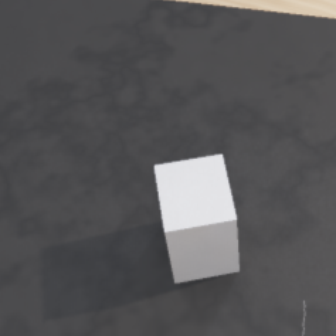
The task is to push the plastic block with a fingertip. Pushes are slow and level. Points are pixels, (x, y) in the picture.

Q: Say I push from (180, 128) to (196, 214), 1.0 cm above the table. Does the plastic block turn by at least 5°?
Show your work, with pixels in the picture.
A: In the picture, it goes mostly down.
The center of mass is at (198, 220). Projected to the push's height, it's at (199, 232).
The push's line passes through the center of mass.
Pushing down, through the center of mass, slides it with almost no turn.
Answer: No
